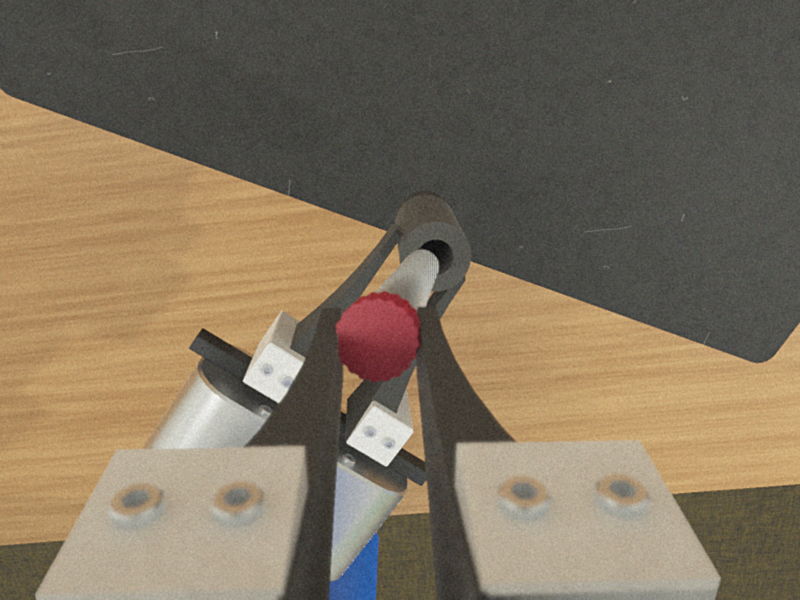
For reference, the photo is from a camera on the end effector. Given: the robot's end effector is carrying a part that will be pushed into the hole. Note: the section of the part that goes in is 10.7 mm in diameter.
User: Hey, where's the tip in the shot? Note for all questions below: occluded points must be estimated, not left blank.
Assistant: (421, 266)

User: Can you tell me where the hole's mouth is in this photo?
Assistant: (435, 257)

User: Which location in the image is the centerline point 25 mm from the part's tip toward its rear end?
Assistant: (415, 276)

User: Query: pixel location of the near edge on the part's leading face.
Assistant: (418, 251)

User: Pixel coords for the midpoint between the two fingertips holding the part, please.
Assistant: (379, 339)

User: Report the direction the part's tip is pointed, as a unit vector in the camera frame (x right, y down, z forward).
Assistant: [0.10, -0.17, 0.98]

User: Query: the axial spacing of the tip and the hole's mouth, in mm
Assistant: 11

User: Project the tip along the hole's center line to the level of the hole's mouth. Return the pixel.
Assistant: (419, 256)

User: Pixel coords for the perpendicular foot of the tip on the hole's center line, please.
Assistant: (438, 267)

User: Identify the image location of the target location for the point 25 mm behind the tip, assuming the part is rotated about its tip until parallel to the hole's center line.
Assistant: (427, 292)

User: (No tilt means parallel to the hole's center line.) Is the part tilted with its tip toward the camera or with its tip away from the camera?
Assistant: It's tilted 12° with its tip away from the camera.

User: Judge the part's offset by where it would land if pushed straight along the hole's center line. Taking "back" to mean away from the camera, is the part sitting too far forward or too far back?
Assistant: too far forward

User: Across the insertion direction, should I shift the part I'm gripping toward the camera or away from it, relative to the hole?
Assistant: I should shift it away from the camera.

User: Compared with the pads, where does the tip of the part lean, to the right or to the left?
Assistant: Right

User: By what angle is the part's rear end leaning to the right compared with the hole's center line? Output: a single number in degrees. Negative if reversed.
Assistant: -5

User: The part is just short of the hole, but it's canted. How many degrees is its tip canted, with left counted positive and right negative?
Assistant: -5°
